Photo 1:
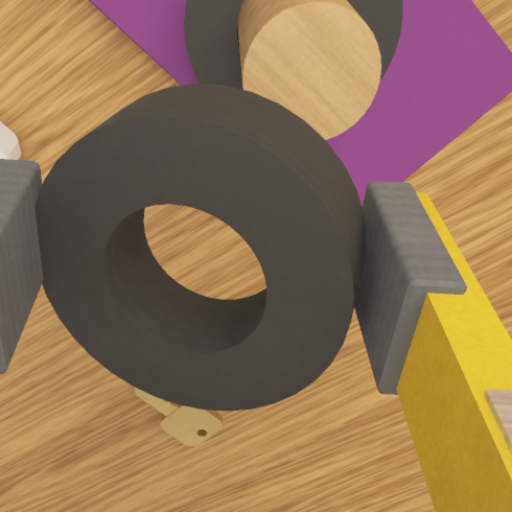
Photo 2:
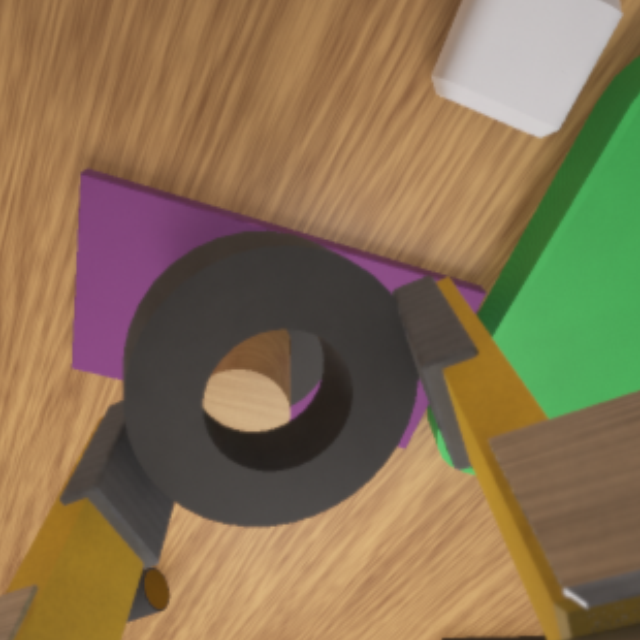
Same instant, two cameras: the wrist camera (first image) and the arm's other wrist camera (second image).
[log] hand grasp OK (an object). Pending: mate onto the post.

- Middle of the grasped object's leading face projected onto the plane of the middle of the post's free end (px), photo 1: (215, 174)
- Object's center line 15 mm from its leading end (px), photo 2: (279, 404)
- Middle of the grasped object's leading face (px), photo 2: (259, 371)
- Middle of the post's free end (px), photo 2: (241, 413)
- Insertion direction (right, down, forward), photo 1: [0.02, -0.58, 0.81]
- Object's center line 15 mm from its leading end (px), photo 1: (183, 282)
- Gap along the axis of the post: 23.8 mm
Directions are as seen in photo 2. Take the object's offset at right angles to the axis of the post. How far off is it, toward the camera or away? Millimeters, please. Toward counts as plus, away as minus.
+25.2 mm
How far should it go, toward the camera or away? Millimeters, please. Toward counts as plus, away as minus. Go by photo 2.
-25.2 mm
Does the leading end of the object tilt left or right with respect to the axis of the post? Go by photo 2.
Left
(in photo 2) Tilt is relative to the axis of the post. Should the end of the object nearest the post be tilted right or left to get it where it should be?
right
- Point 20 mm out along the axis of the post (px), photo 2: (234, 462)
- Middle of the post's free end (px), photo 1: (311, 76)
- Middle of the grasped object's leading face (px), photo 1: (214, 235)
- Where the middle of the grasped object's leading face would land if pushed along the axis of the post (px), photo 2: (264, 320)
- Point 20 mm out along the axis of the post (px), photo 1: (326, 115)
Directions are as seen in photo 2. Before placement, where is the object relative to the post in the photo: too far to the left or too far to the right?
It's too far to the right.
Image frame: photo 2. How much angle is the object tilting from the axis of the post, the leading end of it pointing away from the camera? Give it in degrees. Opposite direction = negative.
+9.0
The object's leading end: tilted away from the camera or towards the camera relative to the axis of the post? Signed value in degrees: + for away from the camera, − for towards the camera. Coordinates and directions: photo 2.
+9.0
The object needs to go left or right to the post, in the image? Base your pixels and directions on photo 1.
Right
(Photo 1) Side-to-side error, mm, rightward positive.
-20.1 mm
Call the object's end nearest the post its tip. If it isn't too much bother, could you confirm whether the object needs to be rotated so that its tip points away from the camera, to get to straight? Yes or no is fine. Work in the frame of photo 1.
No
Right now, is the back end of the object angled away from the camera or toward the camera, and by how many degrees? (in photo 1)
Toward the camera, 4.3 degrees
